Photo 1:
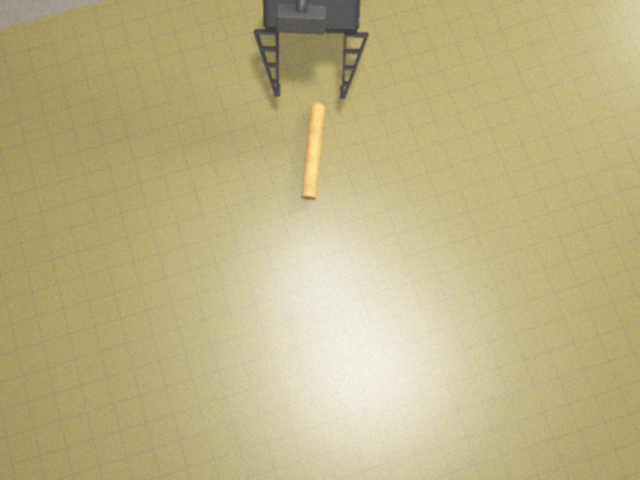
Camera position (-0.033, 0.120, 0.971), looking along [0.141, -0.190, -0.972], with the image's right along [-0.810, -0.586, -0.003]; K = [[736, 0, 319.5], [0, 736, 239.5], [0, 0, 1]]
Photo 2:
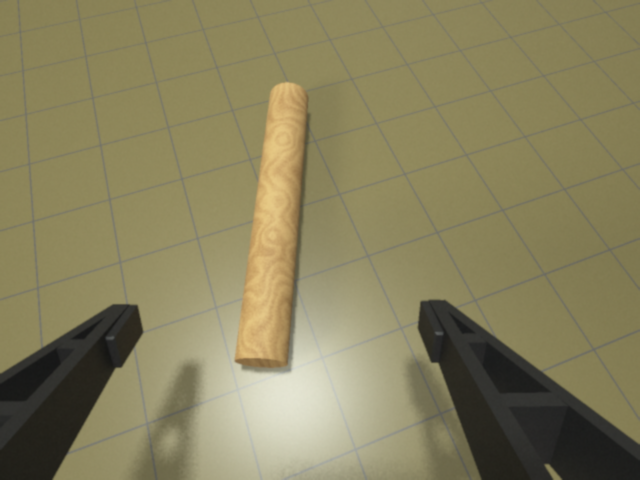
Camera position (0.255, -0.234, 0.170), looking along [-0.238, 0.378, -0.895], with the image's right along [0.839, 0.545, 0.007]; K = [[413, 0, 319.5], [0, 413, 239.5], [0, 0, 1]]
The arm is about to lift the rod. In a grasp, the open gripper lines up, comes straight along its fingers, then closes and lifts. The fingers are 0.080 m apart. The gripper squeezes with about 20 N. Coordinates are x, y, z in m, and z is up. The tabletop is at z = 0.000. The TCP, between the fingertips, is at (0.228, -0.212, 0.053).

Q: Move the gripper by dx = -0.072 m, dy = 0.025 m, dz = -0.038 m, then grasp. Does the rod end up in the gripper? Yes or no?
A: No
